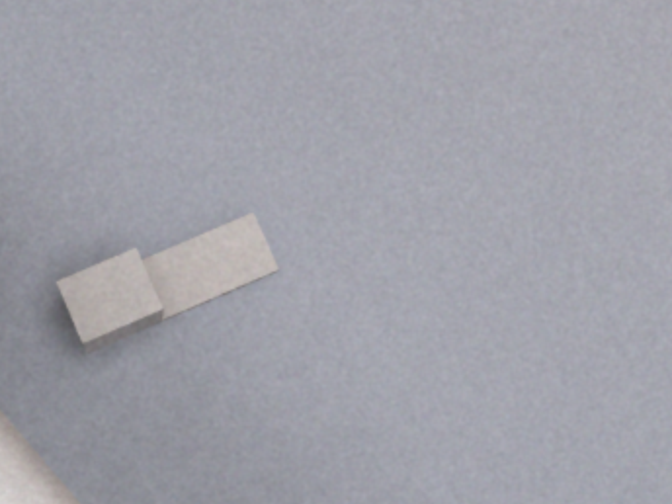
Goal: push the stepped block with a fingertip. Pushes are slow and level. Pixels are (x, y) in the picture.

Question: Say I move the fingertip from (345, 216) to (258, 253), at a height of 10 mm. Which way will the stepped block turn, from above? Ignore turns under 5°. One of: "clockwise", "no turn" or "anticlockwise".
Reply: no turn
